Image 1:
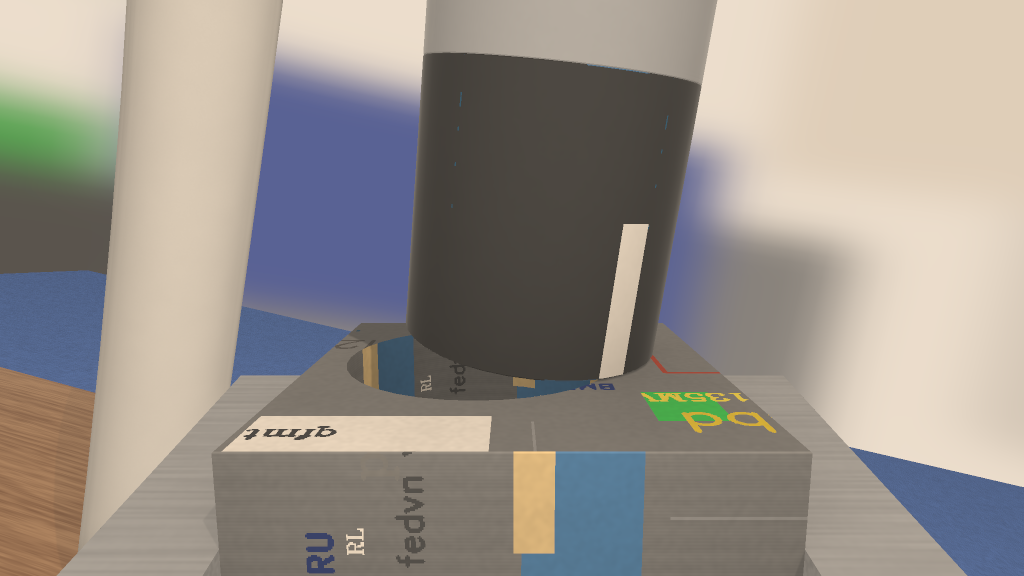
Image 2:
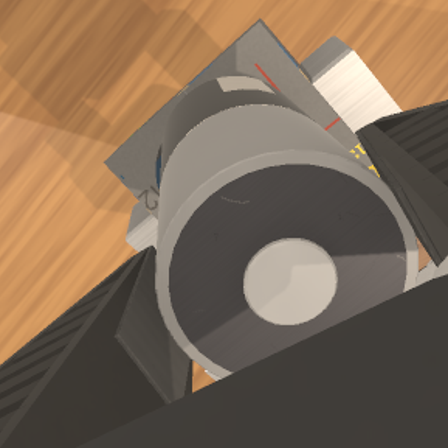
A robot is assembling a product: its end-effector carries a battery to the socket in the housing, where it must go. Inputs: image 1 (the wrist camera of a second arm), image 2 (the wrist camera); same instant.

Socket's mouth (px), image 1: (481,357)
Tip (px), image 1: (529,330)
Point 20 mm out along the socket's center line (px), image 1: (480,201)
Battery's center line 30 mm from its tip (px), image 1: (557,99)
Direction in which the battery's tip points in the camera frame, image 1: [-0.11, 0.96, 0.27]
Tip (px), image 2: (233,147)
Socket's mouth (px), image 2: (225,173)
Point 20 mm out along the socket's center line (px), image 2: (218,202)
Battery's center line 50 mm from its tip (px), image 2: (273,241)
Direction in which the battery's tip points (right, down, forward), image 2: [-0.07, -0.30, 0.95]
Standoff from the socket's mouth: 2.6 mm
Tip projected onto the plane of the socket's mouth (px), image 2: (234,145)
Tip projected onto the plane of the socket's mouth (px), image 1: (529,349)

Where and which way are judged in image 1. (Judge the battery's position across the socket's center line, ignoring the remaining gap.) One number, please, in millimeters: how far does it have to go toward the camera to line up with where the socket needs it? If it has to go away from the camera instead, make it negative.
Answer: +3.8 mm

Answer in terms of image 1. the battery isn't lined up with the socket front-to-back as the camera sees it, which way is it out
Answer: back, away from the camera

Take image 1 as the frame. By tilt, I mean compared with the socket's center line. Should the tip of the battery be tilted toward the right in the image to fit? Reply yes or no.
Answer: yes

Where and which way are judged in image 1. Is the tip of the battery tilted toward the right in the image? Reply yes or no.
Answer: no

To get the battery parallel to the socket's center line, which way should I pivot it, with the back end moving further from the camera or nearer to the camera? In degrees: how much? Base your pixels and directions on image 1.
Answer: Further, 7°

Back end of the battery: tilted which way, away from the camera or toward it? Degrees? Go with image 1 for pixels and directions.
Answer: Toward the camera, 7°

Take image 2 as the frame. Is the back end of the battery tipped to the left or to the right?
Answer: right

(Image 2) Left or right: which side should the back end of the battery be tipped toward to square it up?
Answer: Left
